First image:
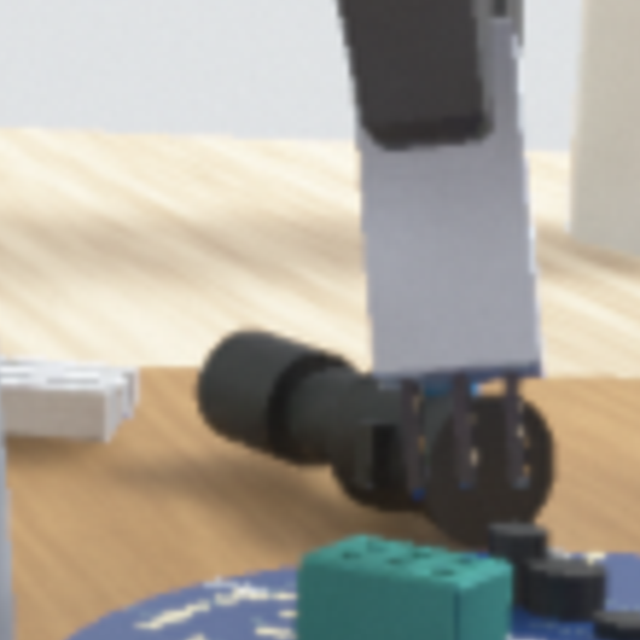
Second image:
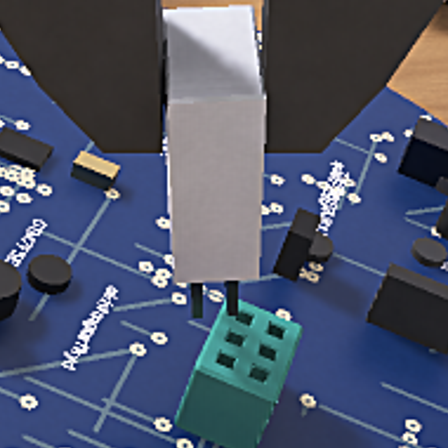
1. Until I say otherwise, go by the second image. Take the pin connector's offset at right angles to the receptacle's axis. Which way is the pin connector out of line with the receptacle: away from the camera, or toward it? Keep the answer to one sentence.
It is out of line away from the camera.

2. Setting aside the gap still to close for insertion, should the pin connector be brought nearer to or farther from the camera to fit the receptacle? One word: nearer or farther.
nearer

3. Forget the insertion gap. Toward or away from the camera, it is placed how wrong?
Too far away from the camera

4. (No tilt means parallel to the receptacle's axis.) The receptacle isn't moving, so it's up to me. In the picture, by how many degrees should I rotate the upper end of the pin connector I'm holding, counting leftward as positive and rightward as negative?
-12°

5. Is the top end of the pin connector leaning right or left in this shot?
Left.

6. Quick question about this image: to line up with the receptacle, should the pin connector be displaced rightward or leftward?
It should be displaced rightward.

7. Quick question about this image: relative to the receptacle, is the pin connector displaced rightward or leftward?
It's displaced leftward.

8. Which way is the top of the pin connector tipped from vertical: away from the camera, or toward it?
toward

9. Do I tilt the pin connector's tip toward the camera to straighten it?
Yes.

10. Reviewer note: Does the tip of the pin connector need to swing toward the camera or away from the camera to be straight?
The tip needs to swing 15° toward the camera.

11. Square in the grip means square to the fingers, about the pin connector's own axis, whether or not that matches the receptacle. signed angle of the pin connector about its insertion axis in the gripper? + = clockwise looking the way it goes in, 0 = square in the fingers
-4°

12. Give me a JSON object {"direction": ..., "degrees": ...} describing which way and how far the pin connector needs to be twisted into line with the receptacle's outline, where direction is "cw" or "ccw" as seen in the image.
{"direction": "cw", "degrees": 22}

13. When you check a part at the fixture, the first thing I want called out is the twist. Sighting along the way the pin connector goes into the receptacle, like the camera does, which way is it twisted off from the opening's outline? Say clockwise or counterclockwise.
counterclockwise
